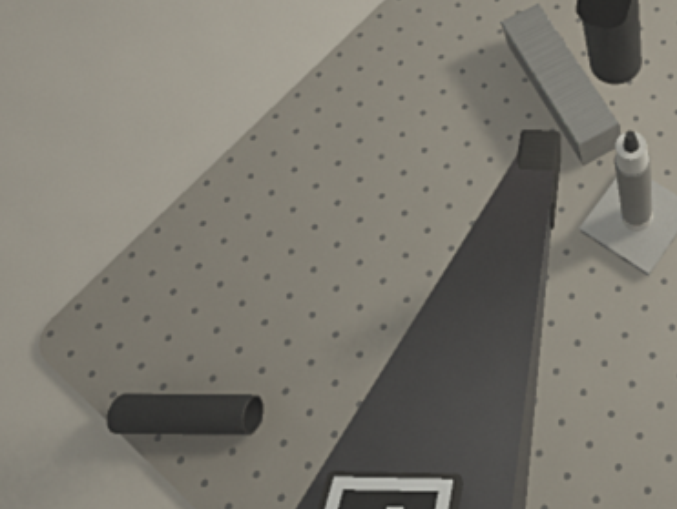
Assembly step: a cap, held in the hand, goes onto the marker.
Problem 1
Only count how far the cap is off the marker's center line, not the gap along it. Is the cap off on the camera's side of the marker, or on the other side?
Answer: the other side

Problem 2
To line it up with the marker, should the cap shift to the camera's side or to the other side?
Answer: the camera's side
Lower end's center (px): (615, 62)
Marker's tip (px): (630, 135)
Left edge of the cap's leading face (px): (589, 65)
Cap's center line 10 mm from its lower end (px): (613, 39)
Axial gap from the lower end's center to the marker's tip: 33.3 mm
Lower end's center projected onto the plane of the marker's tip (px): (622, 124)
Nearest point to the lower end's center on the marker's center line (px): (624, 74)
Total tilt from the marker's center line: 0°
